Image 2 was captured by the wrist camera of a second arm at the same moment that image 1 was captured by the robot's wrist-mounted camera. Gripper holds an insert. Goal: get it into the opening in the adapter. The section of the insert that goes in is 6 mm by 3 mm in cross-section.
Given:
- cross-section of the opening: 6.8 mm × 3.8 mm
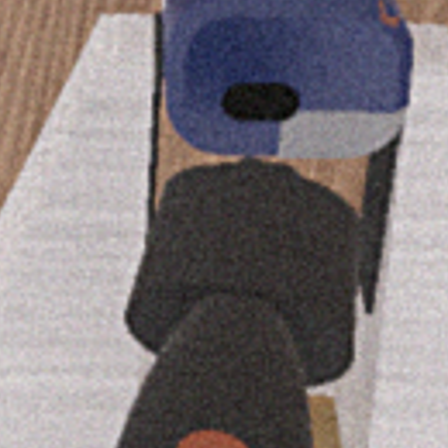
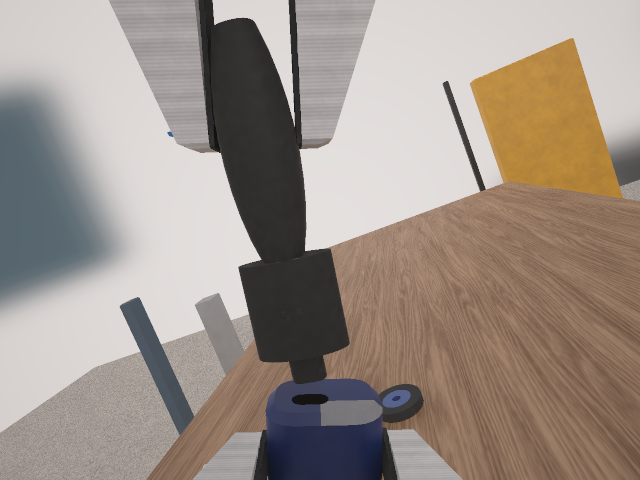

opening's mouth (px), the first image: (260, 102)
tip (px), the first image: (266, 176)
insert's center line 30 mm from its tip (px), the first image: (223, 420)
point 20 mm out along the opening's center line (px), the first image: (284, 234)
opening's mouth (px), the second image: (310, 399)
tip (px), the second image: (310, 378)
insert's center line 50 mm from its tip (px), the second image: (246, 84)
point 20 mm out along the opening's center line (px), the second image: (307, 292)
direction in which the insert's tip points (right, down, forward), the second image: [0.20, 0.97, 0.11]
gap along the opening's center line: 5.7 mm
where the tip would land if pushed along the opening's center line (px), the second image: (311, 409)
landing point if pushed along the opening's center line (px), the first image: (260, 141)
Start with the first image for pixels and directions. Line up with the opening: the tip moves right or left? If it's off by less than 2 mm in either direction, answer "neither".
neither
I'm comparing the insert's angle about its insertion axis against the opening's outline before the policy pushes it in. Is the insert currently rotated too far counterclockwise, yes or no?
No.
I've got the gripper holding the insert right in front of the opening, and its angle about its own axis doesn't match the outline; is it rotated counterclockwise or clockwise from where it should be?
It's rotated 4.8° clockwise from where it should be.
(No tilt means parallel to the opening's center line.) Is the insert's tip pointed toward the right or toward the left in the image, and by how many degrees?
Toward the right, 10.1°
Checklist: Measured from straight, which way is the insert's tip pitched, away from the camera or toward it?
The tip is pitched 2.5° away from the camera.
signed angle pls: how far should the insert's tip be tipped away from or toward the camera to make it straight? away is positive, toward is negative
-2.5°
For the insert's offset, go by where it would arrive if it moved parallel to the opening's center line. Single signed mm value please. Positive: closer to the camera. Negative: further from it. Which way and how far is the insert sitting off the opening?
-3.7
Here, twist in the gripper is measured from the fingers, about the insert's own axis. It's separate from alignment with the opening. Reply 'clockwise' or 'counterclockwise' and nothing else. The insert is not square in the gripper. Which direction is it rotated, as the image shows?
clockwise
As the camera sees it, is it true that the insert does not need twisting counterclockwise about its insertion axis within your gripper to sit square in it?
No
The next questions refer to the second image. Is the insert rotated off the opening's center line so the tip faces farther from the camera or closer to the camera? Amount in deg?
closer, 0.5°
